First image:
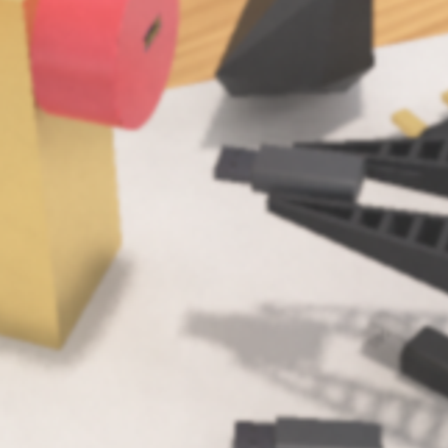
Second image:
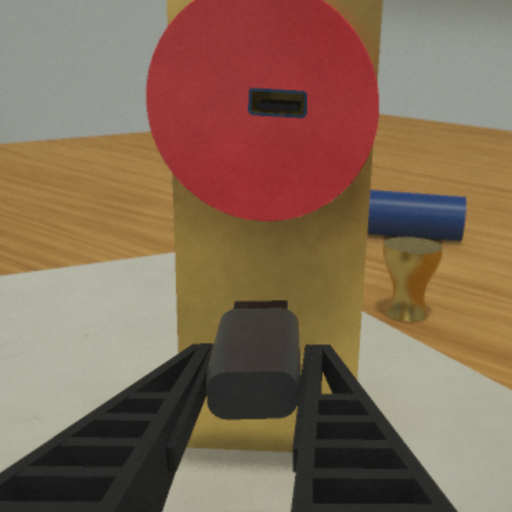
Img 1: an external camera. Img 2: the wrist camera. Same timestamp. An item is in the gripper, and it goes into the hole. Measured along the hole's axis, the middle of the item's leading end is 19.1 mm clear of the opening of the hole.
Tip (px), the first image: (217, 162)
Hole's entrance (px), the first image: (152, 32)
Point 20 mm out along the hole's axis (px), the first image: (216, 43)
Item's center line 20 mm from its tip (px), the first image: (282, 171)
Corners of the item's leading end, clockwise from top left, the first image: (222, 144), (223, 155), (213, 180), (212, 169)
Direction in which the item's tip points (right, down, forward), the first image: [-0.90, -0.09, 0.42]
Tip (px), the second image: (261, 309)
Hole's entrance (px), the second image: (277, 103)
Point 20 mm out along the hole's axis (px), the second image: (269, 111)
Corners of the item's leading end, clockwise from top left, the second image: (234, 300), (287, 300), (287, 318), (235, 319)
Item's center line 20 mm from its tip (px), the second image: (257, 343)
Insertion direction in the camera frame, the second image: [-0.01, -0.36, 0.93]
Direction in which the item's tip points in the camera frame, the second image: [-0.08, -0.33, 0.94]
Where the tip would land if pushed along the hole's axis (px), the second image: (269, 282)
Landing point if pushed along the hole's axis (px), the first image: (158, 150)

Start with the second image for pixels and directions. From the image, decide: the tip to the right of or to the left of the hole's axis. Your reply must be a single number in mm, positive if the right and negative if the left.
-3.6

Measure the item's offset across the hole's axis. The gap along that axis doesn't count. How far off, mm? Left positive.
3.6 mm

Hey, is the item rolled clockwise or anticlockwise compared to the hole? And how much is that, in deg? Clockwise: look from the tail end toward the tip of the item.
2° anticlockwise

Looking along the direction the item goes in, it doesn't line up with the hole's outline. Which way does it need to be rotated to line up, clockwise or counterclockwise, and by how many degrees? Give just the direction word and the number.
clockwise 2

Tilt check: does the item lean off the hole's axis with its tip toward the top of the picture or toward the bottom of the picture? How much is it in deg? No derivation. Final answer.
1° down

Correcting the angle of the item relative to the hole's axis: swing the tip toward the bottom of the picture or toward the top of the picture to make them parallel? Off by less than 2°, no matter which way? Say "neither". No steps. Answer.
neither

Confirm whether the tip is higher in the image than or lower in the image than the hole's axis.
Lower
